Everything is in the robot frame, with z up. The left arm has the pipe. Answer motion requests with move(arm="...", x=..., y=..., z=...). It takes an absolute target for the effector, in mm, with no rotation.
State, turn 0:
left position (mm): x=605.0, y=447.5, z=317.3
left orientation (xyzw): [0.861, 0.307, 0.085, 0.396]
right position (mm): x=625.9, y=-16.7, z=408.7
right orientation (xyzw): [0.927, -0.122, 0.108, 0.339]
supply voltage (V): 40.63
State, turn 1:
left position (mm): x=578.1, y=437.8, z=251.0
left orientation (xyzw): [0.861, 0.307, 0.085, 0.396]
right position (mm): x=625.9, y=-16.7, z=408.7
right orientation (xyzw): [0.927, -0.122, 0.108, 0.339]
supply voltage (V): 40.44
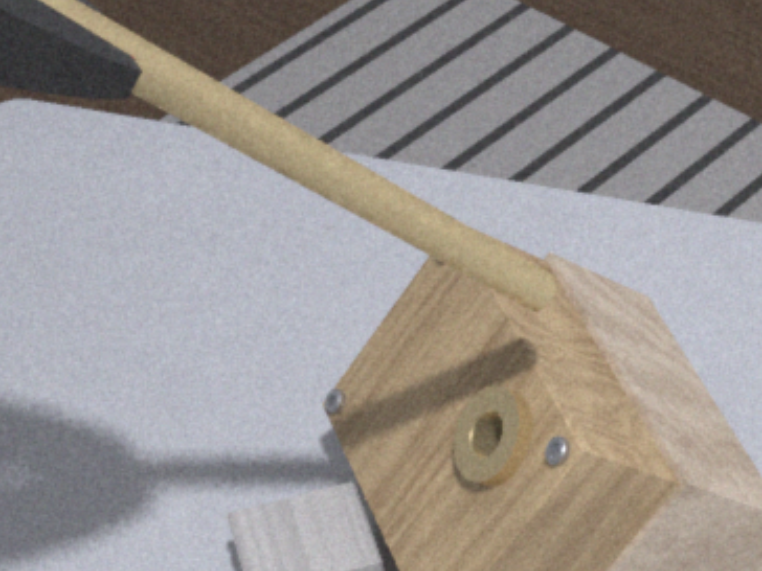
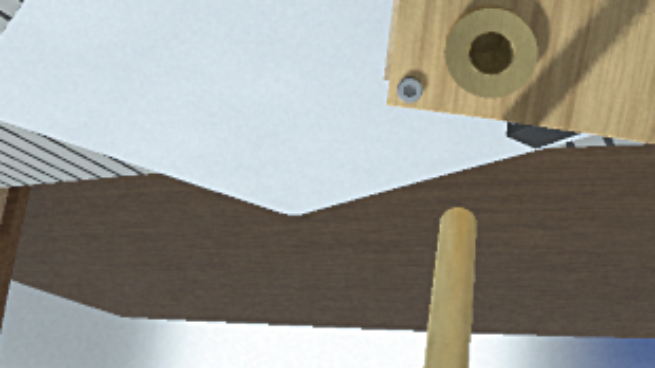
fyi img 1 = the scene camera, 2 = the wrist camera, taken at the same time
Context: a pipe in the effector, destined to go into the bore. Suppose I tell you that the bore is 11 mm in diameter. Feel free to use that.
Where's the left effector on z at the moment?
251.0

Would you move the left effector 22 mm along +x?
move(arm="left", x=600.1, y=437.8, z=251.0)

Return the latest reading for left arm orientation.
[0.861, 0.307, 0.085, 0.396]
